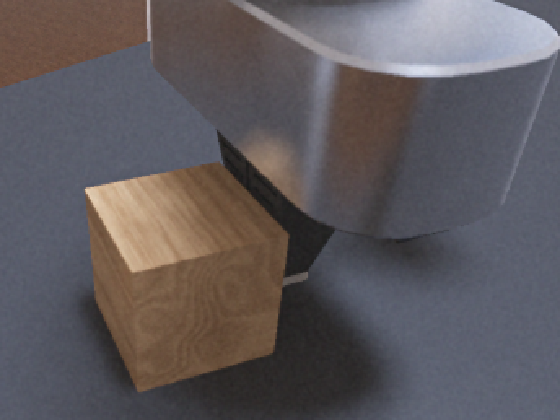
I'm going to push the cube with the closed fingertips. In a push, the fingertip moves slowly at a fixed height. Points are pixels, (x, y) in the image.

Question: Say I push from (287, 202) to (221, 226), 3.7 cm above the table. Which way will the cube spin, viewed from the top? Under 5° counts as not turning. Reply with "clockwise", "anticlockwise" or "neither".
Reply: neither
